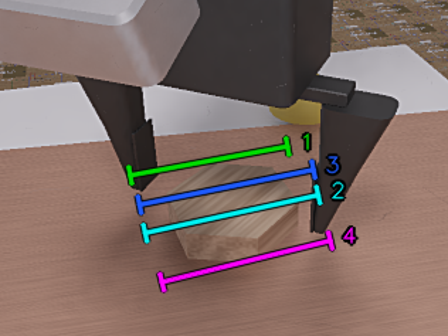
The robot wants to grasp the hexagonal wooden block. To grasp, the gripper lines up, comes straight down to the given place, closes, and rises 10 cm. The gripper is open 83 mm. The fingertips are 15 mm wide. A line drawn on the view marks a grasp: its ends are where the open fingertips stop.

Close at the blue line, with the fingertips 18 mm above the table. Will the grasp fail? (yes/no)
yes
